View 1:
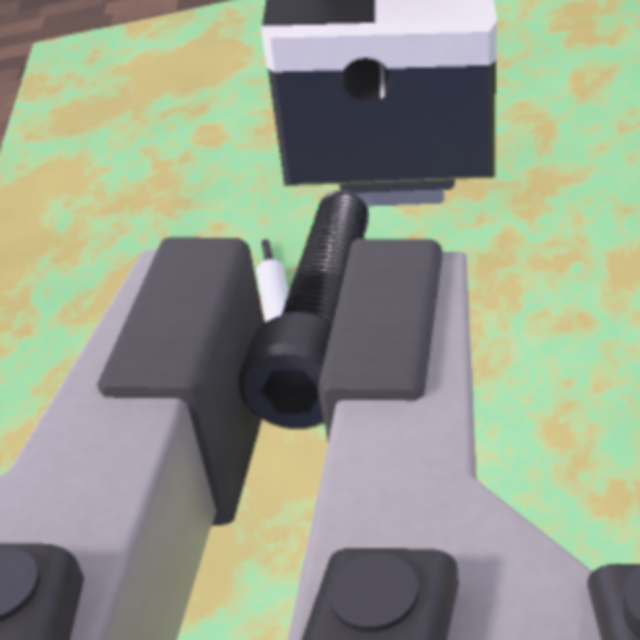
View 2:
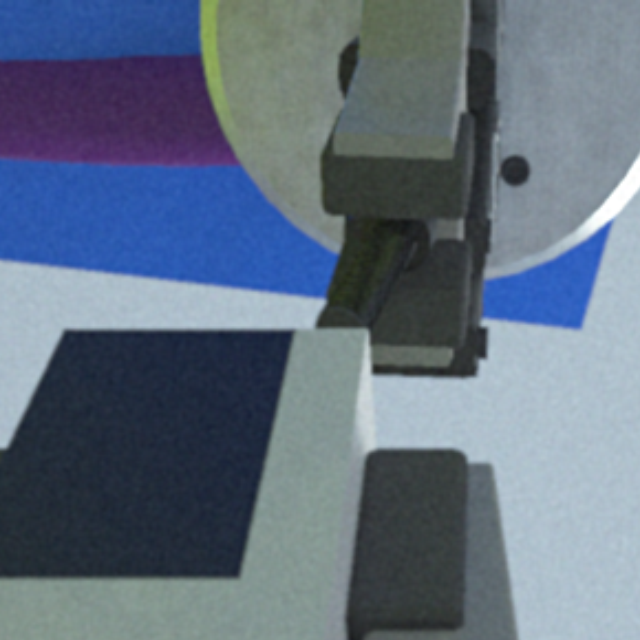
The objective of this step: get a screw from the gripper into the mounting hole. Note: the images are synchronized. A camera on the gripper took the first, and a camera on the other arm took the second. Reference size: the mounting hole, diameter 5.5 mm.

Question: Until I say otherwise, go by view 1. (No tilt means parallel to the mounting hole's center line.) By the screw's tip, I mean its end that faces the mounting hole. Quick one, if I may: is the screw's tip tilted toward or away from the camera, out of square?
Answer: Away

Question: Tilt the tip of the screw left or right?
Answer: Left

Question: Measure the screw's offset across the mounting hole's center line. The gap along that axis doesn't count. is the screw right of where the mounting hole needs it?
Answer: no

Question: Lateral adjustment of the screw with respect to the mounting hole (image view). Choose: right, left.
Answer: Right
